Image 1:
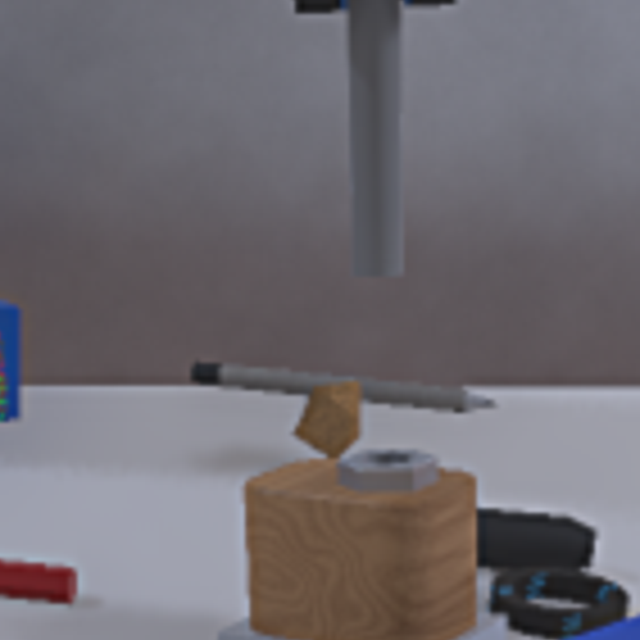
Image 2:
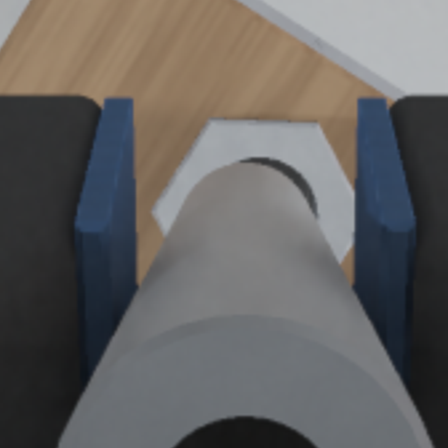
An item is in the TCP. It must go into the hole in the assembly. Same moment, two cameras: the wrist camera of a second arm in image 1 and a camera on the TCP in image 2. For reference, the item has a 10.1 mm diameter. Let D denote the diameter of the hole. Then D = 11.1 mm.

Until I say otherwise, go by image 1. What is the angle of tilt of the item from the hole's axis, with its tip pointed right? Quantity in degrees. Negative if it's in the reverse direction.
0
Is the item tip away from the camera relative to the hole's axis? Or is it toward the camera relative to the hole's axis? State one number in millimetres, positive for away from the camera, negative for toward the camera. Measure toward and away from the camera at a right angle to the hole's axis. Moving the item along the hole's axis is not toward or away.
+1.5
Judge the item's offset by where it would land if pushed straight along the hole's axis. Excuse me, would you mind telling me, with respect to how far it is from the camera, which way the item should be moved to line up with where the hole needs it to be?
Nearer the camera
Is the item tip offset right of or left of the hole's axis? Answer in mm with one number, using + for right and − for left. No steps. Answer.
-1.4
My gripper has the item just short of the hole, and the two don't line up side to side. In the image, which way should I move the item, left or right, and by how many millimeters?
Right, 1.4 mm
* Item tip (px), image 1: (378,274)
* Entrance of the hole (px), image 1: (387,458)
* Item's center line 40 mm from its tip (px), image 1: (375,50)
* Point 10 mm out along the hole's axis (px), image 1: (386,408)
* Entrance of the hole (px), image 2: (259,215)
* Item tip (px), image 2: (245,230)
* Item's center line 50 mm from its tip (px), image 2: (245,316)
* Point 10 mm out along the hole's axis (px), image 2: (260,223)
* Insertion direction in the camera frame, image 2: [0.00, -0.10, 1.00]
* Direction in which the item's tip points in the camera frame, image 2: [0.00, -0.10, 1.00]
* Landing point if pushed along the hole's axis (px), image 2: (245,199)
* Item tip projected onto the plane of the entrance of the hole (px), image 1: (380,457)
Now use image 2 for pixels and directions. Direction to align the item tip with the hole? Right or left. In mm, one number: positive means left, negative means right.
-1.4
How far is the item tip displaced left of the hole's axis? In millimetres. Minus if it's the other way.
+1.4
